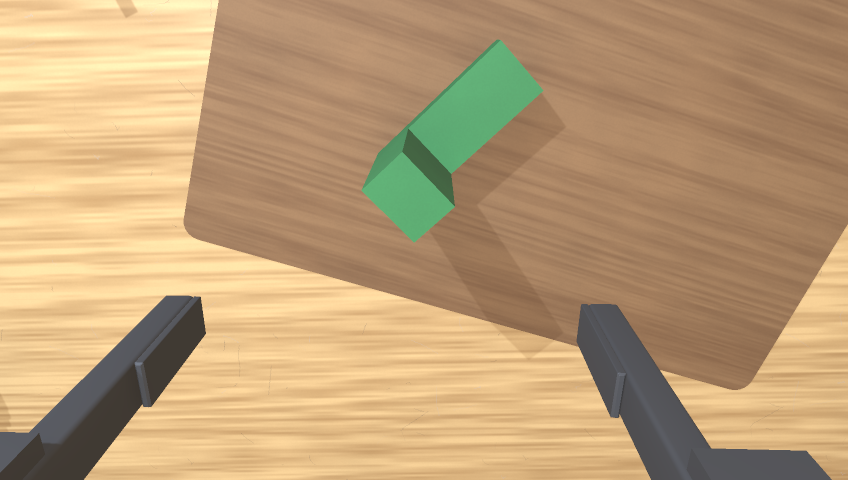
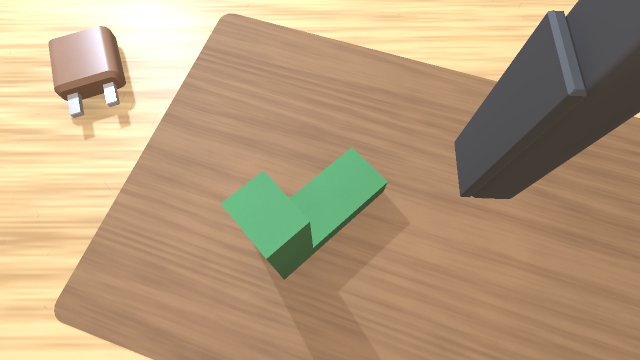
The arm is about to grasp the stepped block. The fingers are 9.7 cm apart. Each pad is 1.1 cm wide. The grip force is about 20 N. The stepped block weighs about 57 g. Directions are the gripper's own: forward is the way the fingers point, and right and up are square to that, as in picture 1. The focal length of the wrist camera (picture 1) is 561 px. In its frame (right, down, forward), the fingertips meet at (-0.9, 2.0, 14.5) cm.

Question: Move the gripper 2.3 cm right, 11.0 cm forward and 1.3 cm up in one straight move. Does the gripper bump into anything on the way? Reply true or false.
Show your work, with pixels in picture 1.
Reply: Path of the gripper's tip: (390, 318) to (460, 169)
Height above the table: 13.7 cm to 2.8 cm
Nothing is in the way.
Answer: false

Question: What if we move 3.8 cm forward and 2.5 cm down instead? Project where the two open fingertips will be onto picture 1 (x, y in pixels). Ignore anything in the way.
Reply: (256, 326) and (543, 332)

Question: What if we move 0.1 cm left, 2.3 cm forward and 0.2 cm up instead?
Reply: (231, 272) and (558, 279)

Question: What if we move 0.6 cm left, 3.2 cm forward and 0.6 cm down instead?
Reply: (226, 282) and (532, 288)
